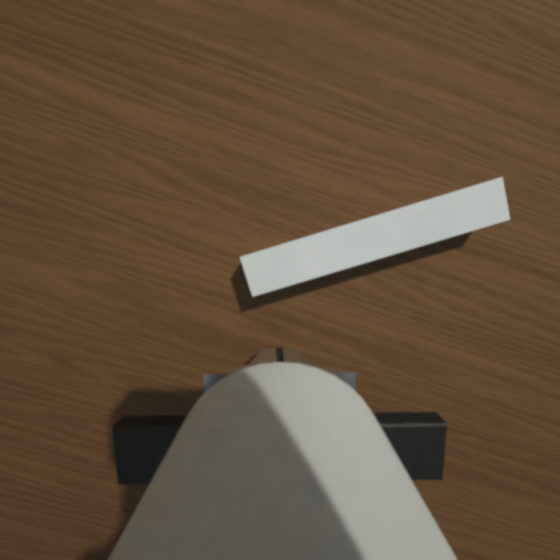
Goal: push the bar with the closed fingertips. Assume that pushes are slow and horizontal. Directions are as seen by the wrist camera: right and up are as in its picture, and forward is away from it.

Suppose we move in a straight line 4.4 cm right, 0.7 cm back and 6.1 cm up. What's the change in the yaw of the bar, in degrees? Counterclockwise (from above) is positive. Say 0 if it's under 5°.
-16

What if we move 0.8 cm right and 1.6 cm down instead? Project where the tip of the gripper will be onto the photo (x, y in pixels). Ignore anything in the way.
[294, 389]
